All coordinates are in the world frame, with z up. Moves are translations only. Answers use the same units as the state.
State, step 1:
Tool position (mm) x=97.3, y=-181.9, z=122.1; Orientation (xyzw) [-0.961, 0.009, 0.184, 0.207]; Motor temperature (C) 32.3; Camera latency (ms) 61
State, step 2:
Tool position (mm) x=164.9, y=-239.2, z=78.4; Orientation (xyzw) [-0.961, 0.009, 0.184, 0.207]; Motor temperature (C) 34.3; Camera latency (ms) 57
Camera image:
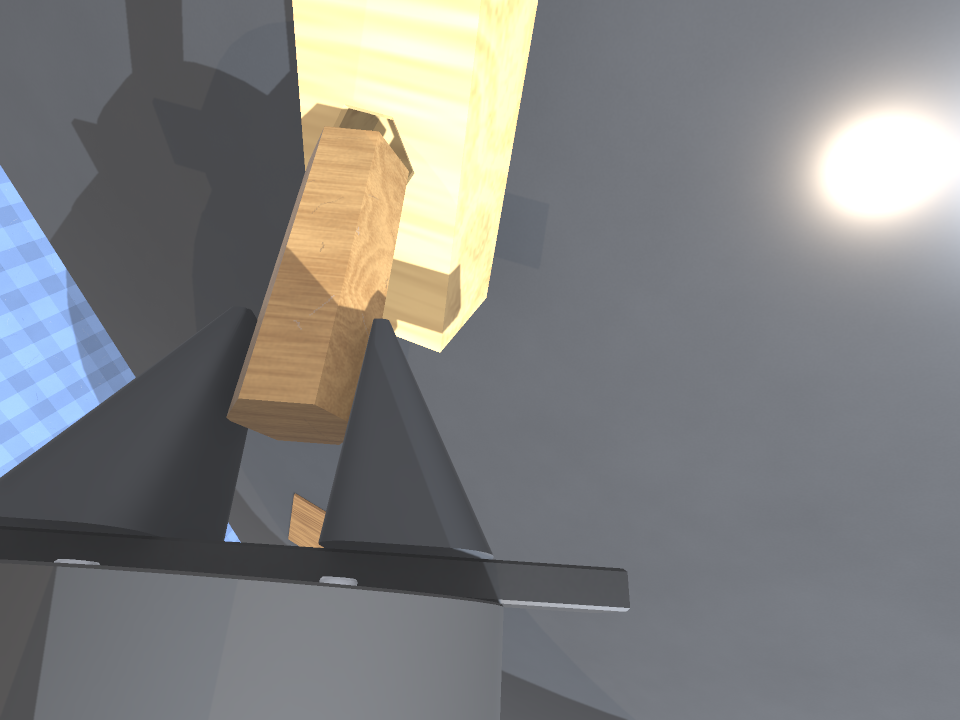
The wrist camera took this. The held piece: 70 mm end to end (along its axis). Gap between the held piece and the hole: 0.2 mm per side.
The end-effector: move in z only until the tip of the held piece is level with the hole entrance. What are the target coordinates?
x=164.9, y=-239.2, z=70.6

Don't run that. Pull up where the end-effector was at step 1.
x=97.3, y=-181.9, z=122.1

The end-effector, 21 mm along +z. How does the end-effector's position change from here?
x=0.0, y=0.0, z=21.0

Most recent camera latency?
57 ms
